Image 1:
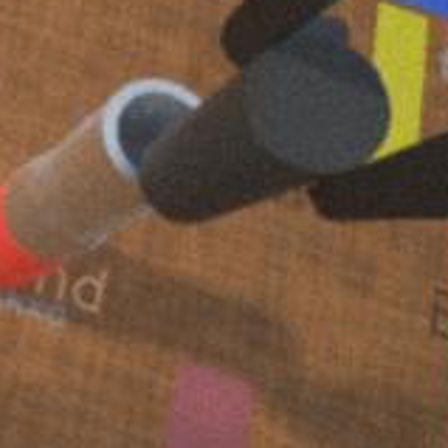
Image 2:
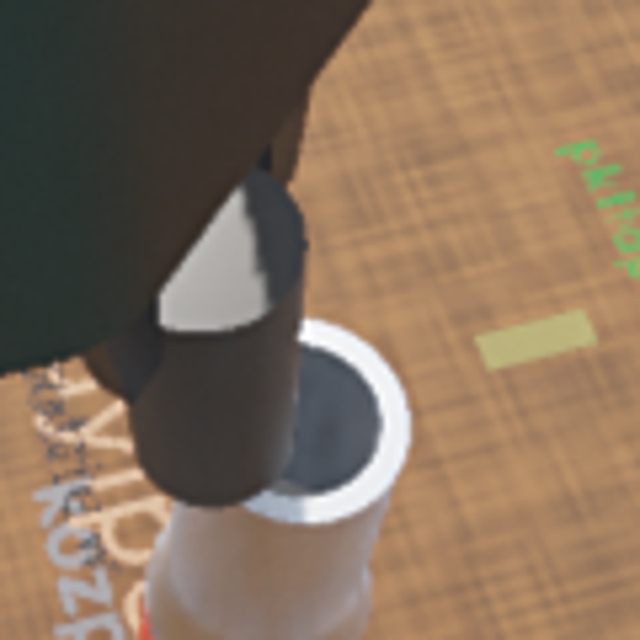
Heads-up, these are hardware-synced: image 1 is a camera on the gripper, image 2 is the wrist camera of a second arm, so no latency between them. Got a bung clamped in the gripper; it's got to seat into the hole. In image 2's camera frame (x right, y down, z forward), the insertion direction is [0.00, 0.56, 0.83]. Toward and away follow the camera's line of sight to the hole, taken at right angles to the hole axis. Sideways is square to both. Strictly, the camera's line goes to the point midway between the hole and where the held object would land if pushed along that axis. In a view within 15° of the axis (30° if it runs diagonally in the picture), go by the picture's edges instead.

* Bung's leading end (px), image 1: (184, 179)
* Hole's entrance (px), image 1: (162, 136)
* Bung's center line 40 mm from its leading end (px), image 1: (296, 114)
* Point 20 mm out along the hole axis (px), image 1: (212, 101)
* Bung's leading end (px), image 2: (212, 435)
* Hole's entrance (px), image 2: (296, 417)
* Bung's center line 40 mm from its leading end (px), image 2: (202, 266)
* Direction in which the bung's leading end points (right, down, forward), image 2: [0.09, 0.61, 0.79]
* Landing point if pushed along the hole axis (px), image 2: (208, 462)
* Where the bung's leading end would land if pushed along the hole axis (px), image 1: (164, 190)
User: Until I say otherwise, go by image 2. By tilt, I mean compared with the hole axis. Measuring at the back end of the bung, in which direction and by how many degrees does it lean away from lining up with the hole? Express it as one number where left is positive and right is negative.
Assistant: +6.0°
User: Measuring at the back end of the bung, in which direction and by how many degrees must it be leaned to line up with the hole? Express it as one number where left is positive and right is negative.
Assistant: -6.0°
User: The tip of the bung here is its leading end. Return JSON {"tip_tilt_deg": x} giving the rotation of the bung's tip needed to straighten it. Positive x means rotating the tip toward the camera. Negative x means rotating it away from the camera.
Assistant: {"tip_tilt_deg": -2.6}
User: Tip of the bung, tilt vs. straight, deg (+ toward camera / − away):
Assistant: 2.6°
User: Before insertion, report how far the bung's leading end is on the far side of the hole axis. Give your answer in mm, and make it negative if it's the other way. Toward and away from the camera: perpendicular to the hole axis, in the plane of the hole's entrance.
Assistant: -9
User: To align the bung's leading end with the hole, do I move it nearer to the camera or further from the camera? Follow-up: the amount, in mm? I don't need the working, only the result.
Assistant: Further, 9 mm
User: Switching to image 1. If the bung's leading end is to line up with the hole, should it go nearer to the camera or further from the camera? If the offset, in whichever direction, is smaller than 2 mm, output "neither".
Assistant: Further
